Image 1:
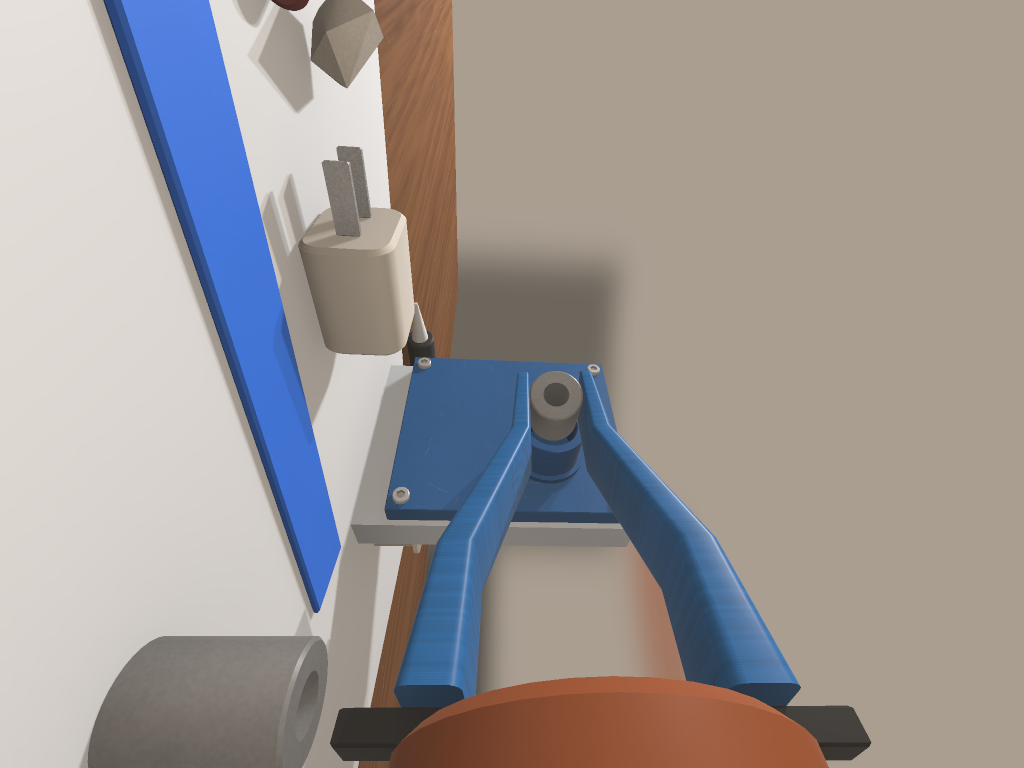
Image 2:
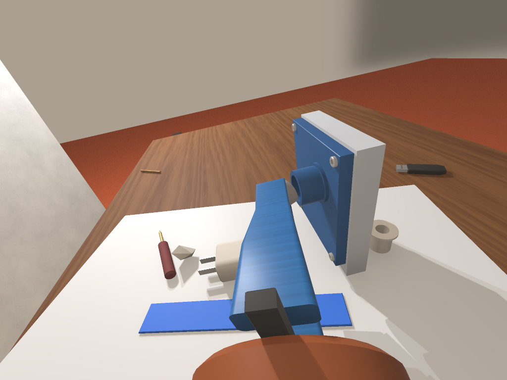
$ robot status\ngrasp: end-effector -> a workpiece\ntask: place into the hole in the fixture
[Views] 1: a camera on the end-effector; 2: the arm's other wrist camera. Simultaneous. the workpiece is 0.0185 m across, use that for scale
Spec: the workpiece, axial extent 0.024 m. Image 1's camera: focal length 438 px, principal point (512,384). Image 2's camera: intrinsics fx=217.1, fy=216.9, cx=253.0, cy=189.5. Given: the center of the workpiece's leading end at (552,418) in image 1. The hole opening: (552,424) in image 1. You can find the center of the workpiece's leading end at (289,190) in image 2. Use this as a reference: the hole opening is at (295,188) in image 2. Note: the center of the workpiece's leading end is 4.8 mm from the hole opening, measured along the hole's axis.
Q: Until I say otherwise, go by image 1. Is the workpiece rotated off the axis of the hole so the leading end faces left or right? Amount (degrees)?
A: 1 deg right
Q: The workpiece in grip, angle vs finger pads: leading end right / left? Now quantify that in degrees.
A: 0 deg
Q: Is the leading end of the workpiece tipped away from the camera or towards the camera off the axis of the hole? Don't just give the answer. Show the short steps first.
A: If it were straight, the workpiece would be seen about 41° from end-on
It's seen about 20° from end-on
Its back end leans 41 - 20 = 21° towards the camera, so its leading end points away from the camera
Final answer: Away
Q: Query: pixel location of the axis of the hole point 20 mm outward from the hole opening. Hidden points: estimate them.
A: (559,390)
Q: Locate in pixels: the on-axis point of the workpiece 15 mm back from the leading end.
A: (554,404)
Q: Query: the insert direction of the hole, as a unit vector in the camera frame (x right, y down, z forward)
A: [-0.07, 0.70, 0.71]
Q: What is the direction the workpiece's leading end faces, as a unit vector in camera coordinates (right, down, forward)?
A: [0.03, 0.40, 0.91]
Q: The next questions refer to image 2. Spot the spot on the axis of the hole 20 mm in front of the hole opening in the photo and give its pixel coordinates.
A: (270,194)
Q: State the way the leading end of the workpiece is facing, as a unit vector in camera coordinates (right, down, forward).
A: [0.83, -0.49, 0.27]
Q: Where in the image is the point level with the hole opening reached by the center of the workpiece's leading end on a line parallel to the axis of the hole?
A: (296,189)
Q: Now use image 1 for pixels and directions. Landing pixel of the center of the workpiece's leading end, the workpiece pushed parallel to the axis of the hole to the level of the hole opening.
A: (551,425)
